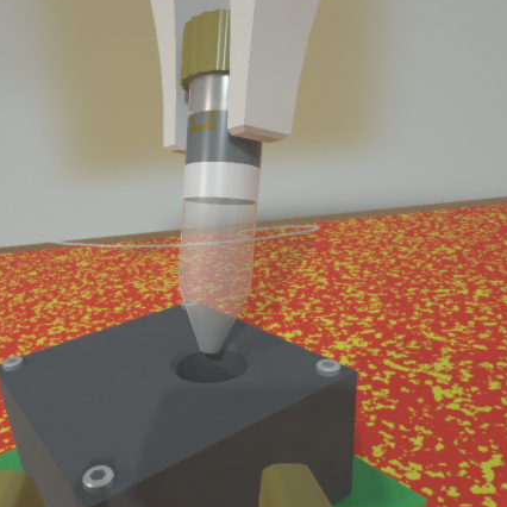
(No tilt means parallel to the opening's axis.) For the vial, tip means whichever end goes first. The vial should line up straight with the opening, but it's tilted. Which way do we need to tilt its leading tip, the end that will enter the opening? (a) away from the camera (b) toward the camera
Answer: a
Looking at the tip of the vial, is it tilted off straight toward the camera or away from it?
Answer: Toward
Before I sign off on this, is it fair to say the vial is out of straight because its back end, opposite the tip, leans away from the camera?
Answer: Yes
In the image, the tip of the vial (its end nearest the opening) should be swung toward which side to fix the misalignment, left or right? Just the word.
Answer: right
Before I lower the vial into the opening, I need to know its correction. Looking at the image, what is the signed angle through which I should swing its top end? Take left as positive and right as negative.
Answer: 9°
